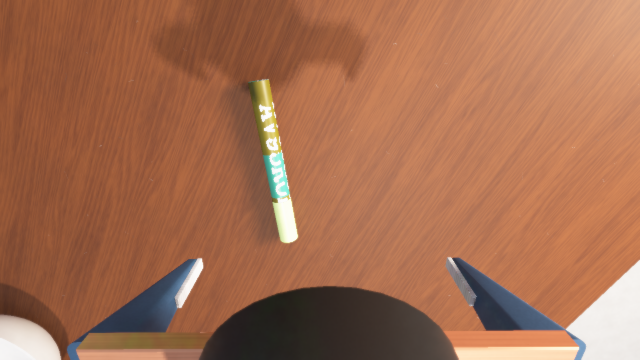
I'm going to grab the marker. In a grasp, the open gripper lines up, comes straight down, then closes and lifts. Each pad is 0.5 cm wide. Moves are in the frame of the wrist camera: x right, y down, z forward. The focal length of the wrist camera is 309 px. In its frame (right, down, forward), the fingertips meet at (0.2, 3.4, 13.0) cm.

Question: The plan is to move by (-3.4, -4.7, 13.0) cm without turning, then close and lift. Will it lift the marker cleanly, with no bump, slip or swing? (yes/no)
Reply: yes

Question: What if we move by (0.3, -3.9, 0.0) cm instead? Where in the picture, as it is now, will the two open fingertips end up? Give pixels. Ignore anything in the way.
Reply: (210, 168) and (453, 167)

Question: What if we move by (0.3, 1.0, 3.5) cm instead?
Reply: (232, 264) and (424, 263)

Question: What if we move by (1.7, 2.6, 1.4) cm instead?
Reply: (250, 309) and (470, 308)

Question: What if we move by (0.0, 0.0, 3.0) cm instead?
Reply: (224, 247) and (422, 246)

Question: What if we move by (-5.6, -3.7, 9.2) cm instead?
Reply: (174, 176) and (316, 176)

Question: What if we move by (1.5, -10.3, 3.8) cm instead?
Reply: (256, 54) and (444, 53)

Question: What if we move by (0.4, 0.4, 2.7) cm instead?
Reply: (230, 256) and (431, 255)
